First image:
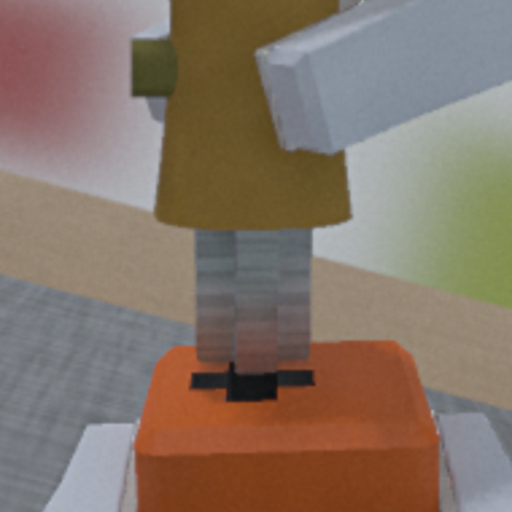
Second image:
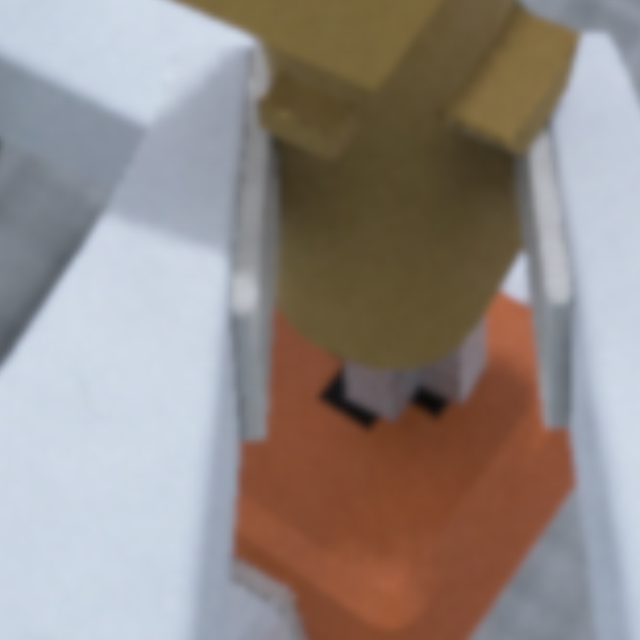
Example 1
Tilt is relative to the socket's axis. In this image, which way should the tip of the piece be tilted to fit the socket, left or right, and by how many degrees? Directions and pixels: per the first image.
Right, 2 degrees

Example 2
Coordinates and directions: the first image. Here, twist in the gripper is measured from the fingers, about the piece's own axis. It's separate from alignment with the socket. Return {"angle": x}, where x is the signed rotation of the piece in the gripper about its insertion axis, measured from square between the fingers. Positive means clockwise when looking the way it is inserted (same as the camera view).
{"angle": 32}

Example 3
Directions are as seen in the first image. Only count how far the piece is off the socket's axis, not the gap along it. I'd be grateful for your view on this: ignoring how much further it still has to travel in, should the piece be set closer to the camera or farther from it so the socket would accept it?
closer

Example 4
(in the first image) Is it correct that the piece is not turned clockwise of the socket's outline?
Yes

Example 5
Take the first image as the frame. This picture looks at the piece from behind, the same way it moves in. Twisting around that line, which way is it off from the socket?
Counterclockwise.
